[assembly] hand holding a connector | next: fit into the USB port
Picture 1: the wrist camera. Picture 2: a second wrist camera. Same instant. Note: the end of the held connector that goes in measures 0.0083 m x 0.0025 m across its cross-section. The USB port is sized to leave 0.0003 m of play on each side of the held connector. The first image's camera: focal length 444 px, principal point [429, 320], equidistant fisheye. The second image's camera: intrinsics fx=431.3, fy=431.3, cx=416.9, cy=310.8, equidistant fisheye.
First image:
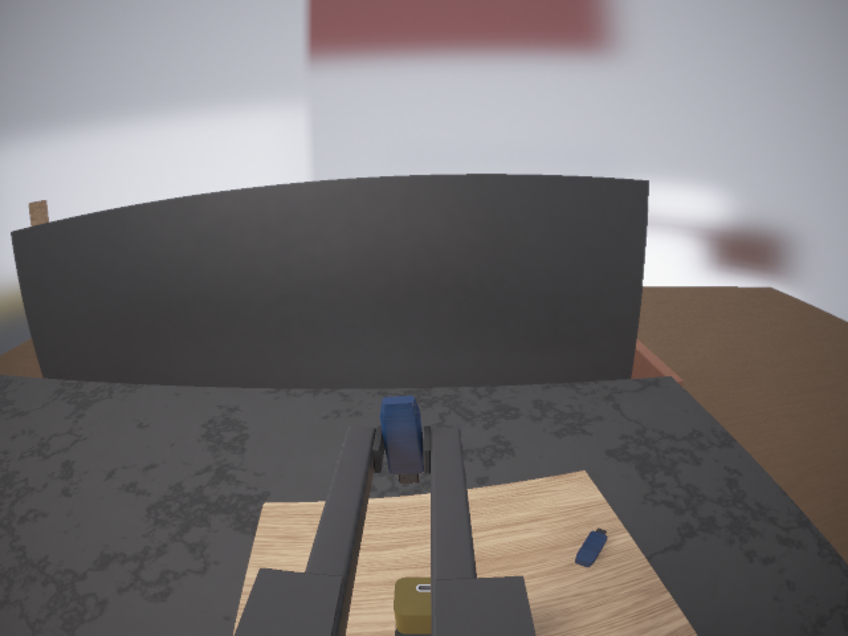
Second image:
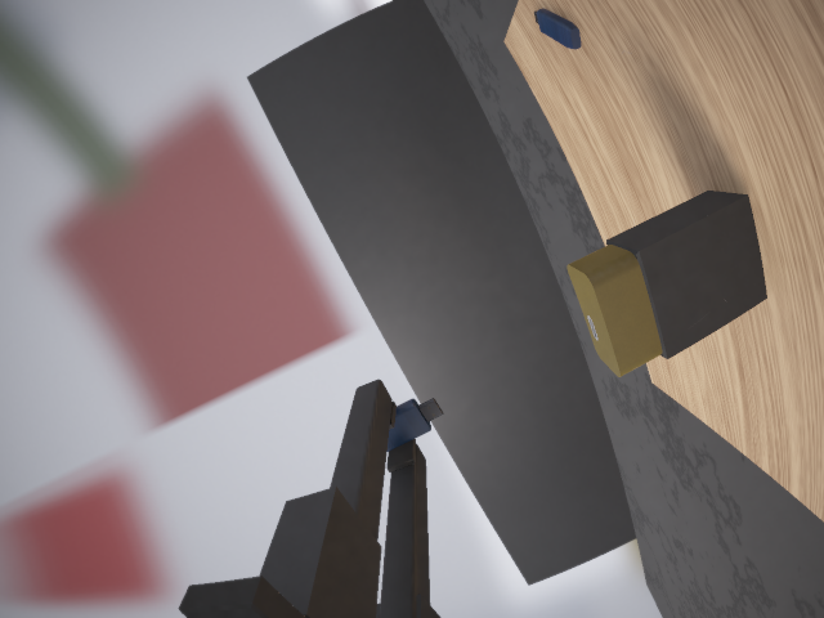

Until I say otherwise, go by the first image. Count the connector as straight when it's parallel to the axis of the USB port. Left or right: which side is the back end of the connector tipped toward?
Left
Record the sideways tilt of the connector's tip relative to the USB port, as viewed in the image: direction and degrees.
Right, 3°
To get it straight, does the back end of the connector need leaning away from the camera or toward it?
Away from the camera
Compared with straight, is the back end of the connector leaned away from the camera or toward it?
Toward the camera
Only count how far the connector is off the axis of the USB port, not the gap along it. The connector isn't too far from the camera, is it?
Yes, it is.
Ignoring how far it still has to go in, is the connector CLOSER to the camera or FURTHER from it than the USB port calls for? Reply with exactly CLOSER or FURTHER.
FURTHER
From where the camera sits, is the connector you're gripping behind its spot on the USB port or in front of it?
Behind
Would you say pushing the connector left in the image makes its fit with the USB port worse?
Yes
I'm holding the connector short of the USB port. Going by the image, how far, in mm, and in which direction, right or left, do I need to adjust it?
4.9 mm, right
